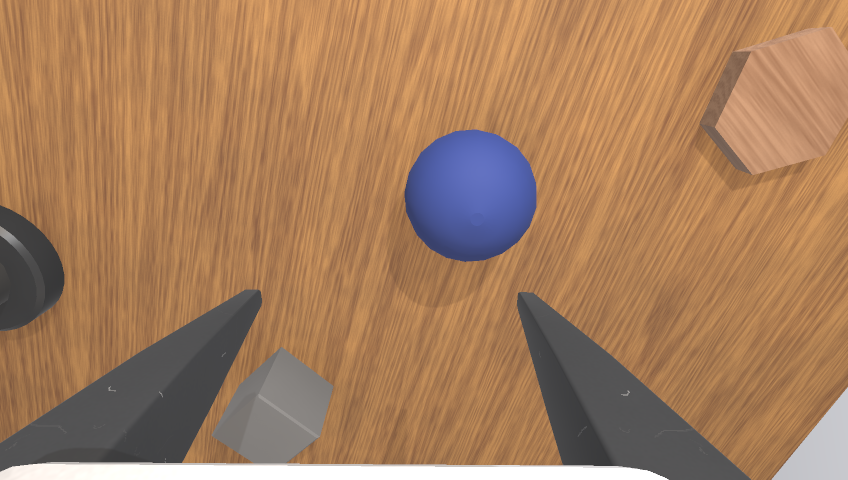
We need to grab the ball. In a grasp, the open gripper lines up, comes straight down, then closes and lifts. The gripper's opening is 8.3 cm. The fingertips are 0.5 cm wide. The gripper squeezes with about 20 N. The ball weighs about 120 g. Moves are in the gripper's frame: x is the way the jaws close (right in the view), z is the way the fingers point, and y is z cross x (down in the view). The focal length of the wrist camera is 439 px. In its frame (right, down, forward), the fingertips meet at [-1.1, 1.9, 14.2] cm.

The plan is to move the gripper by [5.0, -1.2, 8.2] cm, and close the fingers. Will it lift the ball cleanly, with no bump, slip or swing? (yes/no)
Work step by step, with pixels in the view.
Open fingertips: [417, 188] and [588, 190]
Their height above the table: 6.6 cm
Way in: clear.
The fingers overlap it by 0.5 cm from their tips.
They meet a corner or a slope.
That's too steep for friction to hold.
Answer: no

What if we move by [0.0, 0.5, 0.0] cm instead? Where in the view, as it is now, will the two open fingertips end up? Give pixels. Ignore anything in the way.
[263, 309] and [515, 311]

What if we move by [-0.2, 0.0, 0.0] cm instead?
[255, 296] and [511, 298]

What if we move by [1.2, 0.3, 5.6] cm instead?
[333, 237] and [520, 239]

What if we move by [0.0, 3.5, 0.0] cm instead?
[274, 381] and [508, 383]
